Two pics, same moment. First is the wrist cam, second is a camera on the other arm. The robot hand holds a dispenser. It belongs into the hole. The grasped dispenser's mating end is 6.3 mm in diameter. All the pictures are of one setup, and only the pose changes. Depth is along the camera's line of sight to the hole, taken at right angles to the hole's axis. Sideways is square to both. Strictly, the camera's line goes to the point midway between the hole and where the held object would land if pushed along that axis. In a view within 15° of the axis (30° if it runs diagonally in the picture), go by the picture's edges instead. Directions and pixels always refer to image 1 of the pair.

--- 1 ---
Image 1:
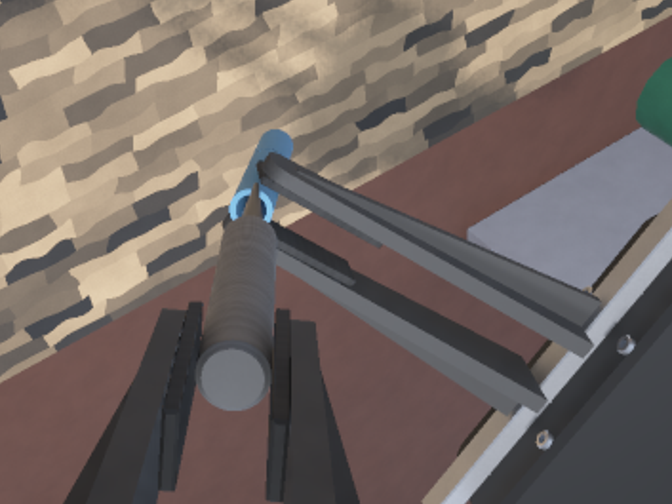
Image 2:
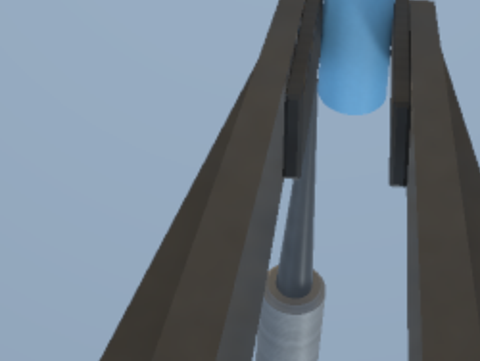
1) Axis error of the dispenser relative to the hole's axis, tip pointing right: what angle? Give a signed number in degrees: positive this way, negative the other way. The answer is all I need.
-3.9

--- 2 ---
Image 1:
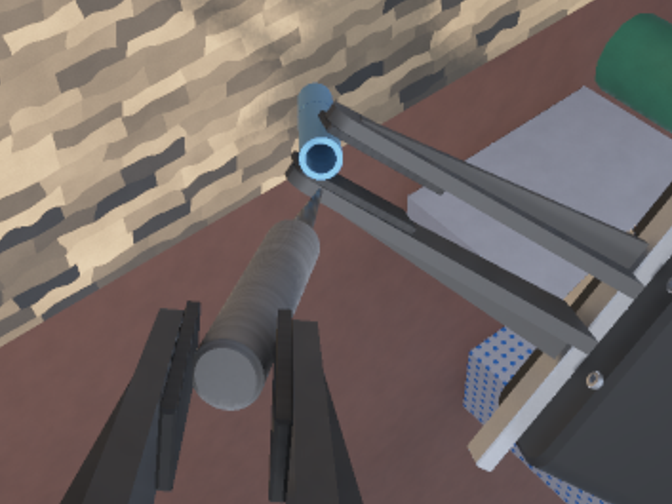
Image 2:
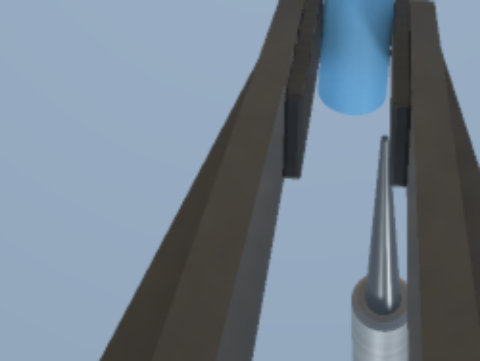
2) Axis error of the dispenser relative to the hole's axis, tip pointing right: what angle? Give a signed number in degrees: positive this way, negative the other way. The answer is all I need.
+8.5
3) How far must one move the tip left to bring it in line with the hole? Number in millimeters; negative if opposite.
-0.9
